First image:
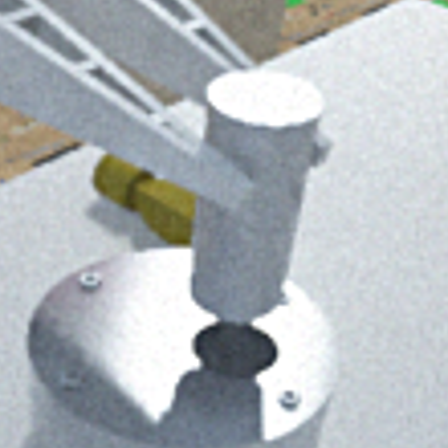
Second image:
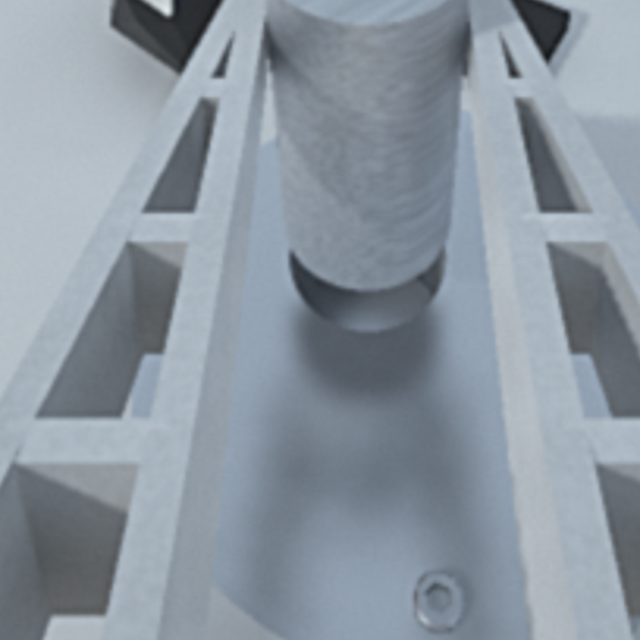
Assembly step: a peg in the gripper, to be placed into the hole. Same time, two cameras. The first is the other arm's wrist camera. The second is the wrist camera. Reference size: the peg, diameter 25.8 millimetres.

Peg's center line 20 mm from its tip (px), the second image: (367, 127)
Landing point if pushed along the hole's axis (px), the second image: (367, 272)
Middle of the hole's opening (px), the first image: (235, 347)
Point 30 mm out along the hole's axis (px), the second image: (367, 139)
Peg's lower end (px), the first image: (234, 293)
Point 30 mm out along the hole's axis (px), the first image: (250, 256)
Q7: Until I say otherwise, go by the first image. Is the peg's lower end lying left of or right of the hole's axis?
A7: Left
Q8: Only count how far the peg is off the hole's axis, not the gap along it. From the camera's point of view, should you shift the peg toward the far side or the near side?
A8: The near side
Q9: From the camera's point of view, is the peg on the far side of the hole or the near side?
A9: The far side
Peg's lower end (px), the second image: (367, 211)
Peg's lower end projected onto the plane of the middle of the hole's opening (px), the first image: (226, 342)
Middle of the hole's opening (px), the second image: (367, 254)
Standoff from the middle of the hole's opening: 17 mm
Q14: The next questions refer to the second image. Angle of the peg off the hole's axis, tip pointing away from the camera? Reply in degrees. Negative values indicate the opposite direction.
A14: 0
